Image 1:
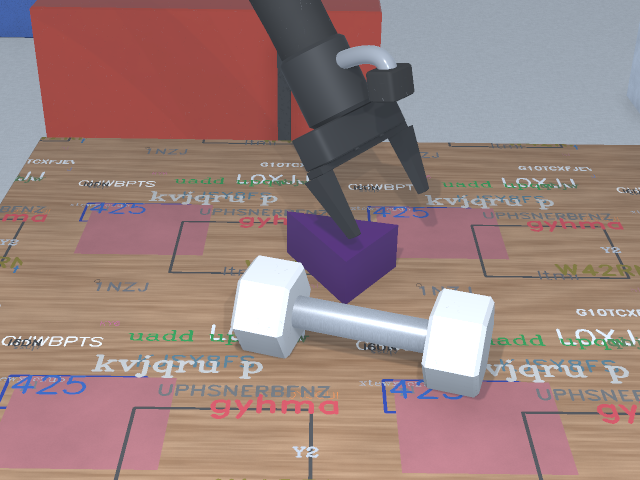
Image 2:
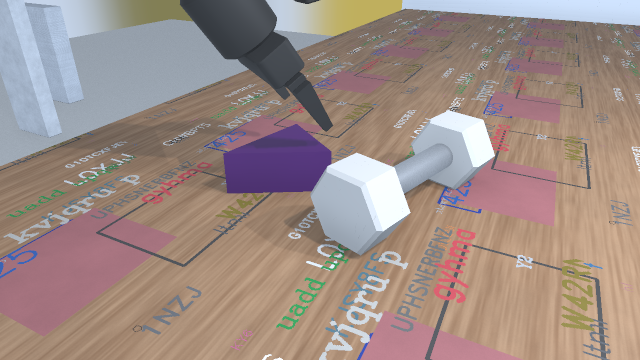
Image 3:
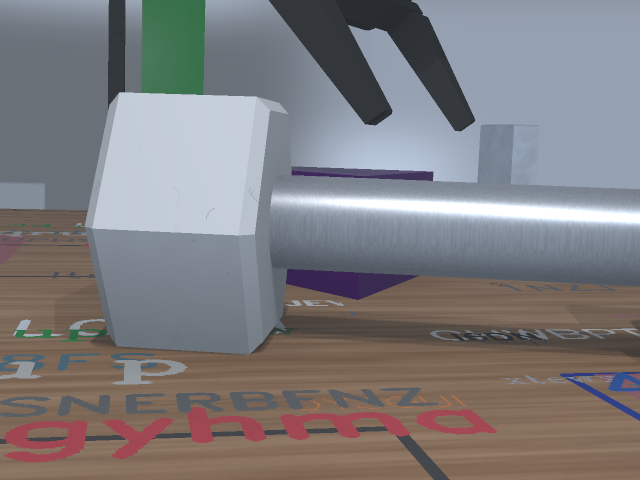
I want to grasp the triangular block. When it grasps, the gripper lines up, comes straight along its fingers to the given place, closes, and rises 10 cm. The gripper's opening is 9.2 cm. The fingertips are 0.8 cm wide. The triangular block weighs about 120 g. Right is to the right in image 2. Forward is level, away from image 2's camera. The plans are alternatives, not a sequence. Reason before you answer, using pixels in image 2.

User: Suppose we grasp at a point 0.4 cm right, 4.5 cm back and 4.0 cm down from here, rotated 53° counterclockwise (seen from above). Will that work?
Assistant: Open fingertips: (261, 164) and (358, 173)
Their height above the table: 1.9 cm
Way in: a finger hits the triangular block at (253, 151).
Answer: No

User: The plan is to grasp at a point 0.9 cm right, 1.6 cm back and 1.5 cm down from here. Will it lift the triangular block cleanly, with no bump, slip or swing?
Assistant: Open fingertips: (295, 116) and (336, 150)
Their height above the table: 4.4 cm
Way in: clear.
Between the pads: nothing. They close 0.1 cm short of it.
Answer: No

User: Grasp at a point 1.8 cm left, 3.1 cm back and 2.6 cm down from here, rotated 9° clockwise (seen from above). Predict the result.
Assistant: Open fingertips: (275, 130) and (298, 169)
Their height above the table: 3.3 cm
Way in: clear.
The fingers overlap it by 1.2 cm from their tips.
Width at the pads: 5.4 cm
Once gripped, the pads press on it about 25° from head-on.
Weight: about 120 g
Center of mass: (285, 161)
The pads can hold that.
Answer: It's held firmly, and lifts cleanly.
